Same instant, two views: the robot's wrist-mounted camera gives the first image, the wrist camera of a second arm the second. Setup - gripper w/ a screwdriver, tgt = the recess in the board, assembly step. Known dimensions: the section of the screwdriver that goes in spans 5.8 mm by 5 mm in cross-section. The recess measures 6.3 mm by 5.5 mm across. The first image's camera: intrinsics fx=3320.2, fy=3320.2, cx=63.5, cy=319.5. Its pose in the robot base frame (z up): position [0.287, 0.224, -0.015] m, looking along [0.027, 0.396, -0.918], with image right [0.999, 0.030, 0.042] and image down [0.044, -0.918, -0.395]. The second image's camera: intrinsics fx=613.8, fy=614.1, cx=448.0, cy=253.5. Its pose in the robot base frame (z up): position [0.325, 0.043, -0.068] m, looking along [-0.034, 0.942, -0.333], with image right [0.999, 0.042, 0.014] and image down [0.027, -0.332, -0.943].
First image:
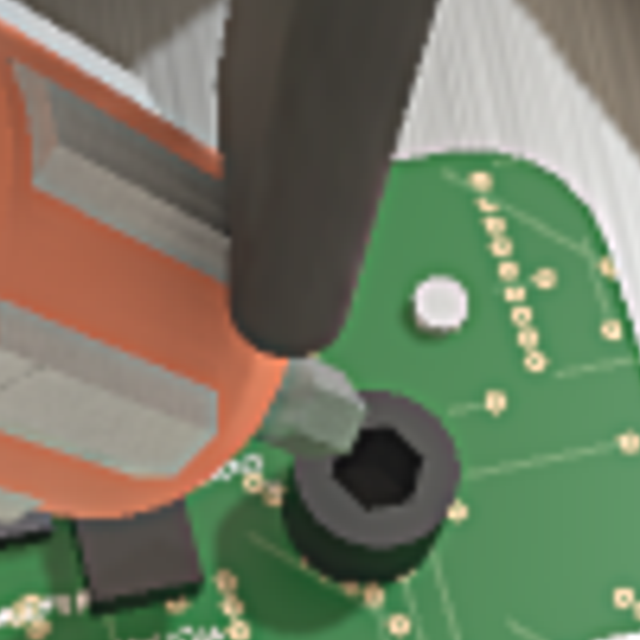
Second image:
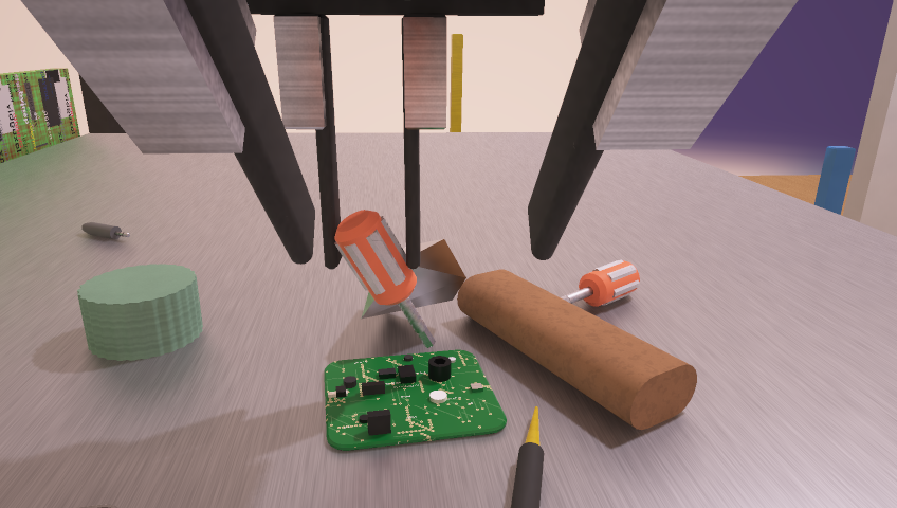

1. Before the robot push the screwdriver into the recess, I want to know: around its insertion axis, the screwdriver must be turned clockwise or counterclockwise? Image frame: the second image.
Counterclockwise
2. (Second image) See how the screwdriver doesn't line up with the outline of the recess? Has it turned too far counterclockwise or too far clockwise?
clockwise
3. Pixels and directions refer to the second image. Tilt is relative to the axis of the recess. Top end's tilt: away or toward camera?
toward
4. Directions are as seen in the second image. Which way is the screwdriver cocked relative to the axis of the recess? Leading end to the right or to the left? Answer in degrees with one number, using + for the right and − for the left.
26
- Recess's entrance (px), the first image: (377, 467)
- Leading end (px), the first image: (324, 416)
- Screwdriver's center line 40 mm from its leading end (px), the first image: (66, 301)
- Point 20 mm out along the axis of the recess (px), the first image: (421, 346)
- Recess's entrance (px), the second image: (439, 361)
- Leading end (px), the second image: (430, 344)
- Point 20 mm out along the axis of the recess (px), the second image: (440, 323)
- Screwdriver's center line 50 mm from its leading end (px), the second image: (379, 262)
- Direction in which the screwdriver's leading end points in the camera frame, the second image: [0.42, 0.77, 0.48]
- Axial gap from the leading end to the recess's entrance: 9.0 mm
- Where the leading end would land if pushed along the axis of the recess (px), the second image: (430, 361)
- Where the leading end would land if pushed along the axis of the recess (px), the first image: (308, 468)
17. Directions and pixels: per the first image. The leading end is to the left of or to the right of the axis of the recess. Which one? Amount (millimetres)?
Left, 4.1 mm
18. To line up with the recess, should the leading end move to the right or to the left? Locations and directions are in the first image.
Right
